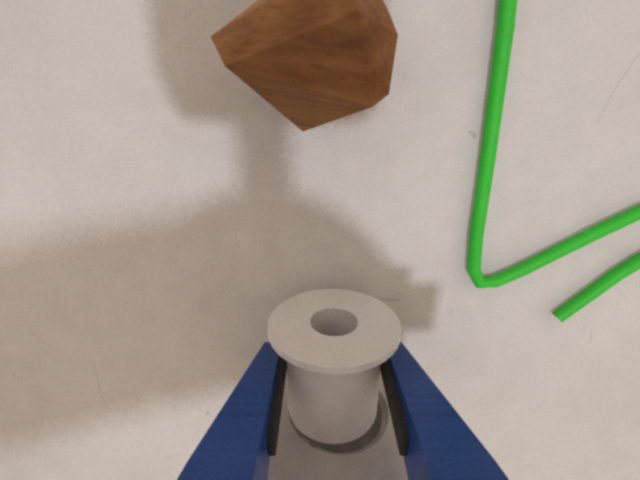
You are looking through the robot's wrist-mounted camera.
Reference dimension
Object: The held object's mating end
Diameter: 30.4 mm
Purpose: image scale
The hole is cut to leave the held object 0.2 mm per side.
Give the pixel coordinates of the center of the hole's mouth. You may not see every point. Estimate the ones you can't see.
[338, 406]
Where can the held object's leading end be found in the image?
[332, 403]
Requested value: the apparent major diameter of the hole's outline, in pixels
89
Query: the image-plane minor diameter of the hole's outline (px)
74
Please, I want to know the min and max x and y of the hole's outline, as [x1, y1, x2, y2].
[294, 373, 382, 448]
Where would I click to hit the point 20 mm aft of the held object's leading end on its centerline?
[333, 356]
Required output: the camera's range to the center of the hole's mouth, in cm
13.2 cm
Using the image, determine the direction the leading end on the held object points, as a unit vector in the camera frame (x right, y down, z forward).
[0.00, 0.93, 0.36]
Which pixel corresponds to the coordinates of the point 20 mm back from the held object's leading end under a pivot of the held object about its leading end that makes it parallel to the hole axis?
[335, 358]
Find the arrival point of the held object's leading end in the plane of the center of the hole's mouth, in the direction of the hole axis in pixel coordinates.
[332, 407]
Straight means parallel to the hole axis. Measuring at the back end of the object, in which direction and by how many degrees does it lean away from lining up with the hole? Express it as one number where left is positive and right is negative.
+2°
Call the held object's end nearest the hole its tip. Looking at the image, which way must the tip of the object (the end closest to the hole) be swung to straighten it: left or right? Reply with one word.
left
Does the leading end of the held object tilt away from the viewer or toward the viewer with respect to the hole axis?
toward
